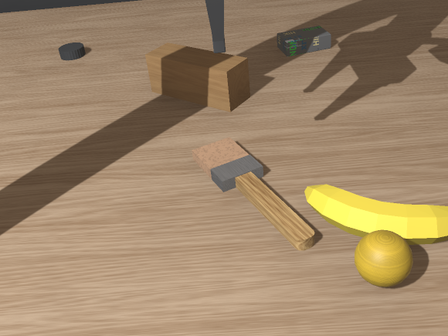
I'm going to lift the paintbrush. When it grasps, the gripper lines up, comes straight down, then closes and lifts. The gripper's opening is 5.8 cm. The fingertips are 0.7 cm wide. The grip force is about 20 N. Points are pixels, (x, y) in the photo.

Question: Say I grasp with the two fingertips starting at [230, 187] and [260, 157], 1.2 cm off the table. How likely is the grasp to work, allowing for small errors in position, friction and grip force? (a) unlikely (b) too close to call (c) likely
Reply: b
